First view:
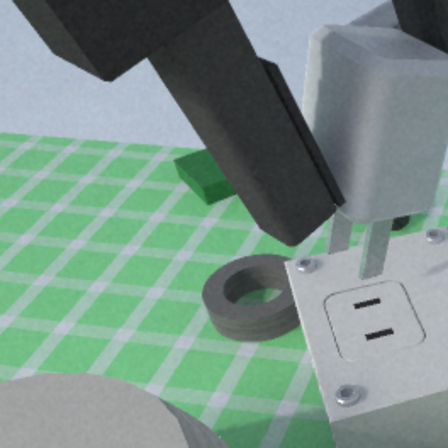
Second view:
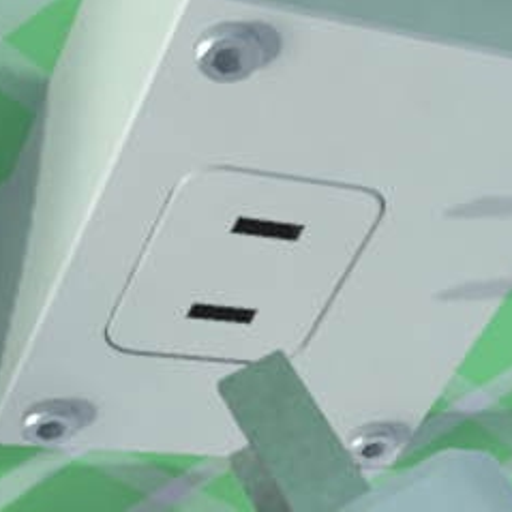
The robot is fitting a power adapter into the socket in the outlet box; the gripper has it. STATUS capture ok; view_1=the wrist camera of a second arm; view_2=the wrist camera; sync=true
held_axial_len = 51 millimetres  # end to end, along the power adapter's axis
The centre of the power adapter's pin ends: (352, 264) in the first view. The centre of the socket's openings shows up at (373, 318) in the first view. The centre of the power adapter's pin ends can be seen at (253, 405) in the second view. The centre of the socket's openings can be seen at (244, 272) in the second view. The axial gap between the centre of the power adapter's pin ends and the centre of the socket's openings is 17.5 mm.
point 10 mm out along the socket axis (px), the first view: (368, 288)
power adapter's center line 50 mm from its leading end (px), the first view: (389, 49)
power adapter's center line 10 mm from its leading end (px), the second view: (306, 493)
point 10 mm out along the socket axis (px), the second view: (260, 351)
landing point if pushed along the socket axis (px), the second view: (225, 260)
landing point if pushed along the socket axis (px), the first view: (362, 317)
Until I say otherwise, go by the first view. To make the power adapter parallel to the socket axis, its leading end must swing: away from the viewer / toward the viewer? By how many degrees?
away, 6.9°
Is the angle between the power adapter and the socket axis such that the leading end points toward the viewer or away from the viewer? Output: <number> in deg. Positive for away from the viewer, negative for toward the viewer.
-6.9
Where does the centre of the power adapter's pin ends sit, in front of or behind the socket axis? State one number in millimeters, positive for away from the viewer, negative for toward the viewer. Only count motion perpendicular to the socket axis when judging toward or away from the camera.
1
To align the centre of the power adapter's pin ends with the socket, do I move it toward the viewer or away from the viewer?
toward
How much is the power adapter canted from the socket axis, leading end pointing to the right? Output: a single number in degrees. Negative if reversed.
-17.3
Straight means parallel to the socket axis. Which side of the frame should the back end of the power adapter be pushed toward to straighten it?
Left
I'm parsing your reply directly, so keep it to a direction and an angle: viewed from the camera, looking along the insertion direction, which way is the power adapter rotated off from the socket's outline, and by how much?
counterclockwise 26.8°
